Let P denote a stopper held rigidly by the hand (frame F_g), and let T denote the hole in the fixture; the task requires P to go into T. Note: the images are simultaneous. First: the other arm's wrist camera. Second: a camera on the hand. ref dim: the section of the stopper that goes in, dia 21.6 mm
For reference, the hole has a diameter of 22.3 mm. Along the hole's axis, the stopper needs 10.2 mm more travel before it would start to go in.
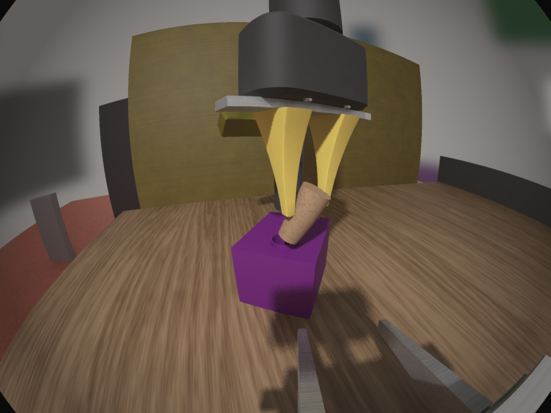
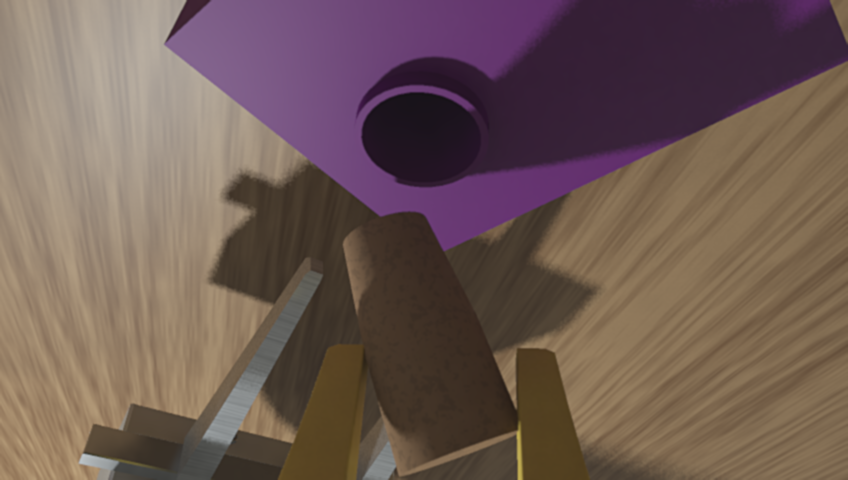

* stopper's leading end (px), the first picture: (288, 237)
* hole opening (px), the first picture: (285, 238)
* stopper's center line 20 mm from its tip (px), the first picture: (301, 216)
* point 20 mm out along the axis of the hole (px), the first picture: (284, 217)
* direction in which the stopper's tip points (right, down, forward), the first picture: [-0.45, 0.81, 0.37]
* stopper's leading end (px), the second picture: (385, 233)
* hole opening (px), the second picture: (421, 140)
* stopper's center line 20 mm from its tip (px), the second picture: (418, 328)
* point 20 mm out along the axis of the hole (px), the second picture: (413, 221)
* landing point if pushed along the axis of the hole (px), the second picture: (390, 194)
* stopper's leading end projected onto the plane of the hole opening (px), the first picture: (288, 248)
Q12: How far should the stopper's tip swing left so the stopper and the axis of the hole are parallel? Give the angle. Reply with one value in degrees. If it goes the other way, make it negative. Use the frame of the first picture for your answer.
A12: -28
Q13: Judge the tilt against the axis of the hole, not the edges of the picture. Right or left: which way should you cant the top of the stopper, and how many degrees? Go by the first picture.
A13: Left, 28 degrees
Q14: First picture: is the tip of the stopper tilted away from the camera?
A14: yes
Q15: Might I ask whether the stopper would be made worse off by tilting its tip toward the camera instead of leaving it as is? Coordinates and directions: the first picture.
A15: No
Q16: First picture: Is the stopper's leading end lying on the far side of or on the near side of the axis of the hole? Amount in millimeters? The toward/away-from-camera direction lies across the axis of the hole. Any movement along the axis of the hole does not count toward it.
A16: near side, 16.0 mm
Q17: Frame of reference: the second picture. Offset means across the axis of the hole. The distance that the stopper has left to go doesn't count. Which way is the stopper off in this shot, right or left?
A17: It's off to the left.
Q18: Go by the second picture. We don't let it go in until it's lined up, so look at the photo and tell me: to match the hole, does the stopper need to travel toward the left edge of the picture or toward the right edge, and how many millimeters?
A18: Toward the right edge, 4.8 mm
